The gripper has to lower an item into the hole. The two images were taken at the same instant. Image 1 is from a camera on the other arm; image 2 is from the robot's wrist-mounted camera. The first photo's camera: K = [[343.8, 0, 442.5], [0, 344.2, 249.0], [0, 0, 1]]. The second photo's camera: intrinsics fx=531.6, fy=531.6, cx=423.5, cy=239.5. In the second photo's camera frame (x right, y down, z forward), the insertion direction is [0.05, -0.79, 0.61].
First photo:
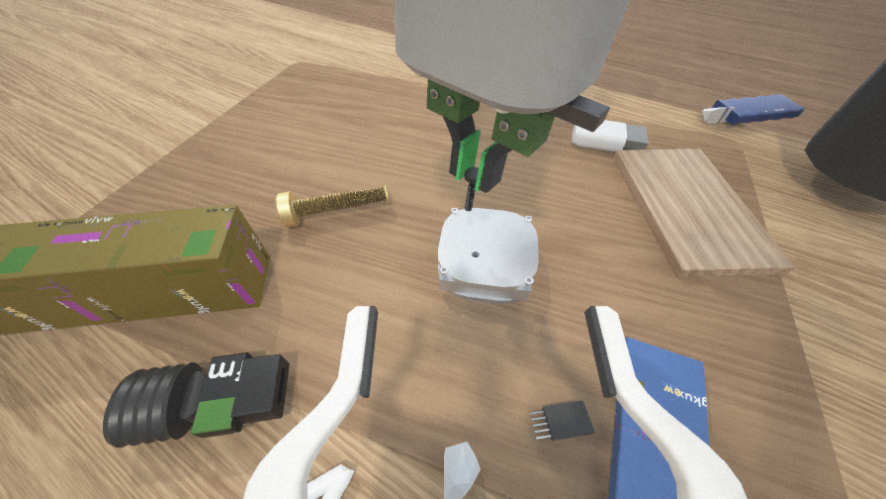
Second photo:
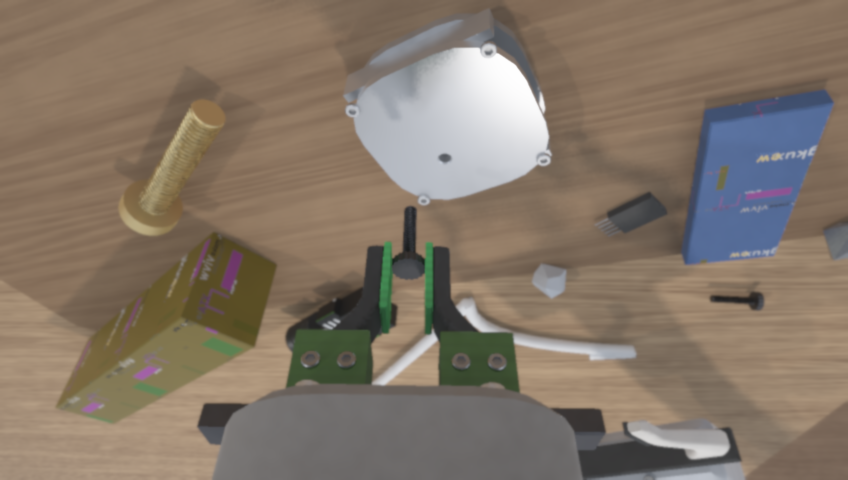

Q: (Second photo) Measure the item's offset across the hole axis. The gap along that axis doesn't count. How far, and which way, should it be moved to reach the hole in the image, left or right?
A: 10 mm right

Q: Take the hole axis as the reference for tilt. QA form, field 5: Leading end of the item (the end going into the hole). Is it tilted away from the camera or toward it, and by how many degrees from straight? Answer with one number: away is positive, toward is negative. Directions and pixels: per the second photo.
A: 4°

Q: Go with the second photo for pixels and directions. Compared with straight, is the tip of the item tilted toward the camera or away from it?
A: The tip is tilted 4° away from the camera.

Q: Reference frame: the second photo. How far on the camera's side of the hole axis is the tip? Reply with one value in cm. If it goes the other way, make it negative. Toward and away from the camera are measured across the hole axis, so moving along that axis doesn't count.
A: 0.3

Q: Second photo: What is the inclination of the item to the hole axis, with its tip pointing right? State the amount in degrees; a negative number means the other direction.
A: -2

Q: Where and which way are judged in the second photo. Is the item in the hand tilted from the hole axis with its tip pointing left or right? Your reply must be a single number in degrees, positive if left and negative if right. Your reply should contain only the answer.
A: 2
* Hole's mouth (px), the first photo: (475, 254)
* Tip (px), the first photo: (468, 209)
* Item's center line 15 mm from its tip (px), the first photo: (472, 186)
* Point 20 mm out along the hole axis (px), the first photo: (478, 230)
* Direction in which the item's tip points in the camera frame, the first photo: [-0.08, 0.64, 0.77]
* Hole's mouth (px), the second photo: (444, 158)
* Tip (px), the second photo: (410, 209)
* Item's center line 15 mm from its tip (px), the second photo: (409, 246)
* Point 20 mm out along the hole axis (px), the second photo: (443, 202)
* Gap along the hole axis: 2.7 cm
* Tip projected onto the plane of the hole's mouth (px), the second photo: (416, 149)
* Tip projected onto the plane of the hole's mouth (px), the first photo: (465, 241)

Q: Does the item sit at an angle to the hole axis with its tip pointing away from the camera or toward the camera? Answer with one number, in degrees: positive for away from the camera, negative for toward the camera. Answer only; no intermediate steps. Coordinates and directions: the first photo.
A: -2

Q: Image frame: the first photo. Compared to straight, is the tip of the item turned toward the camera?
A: Yes
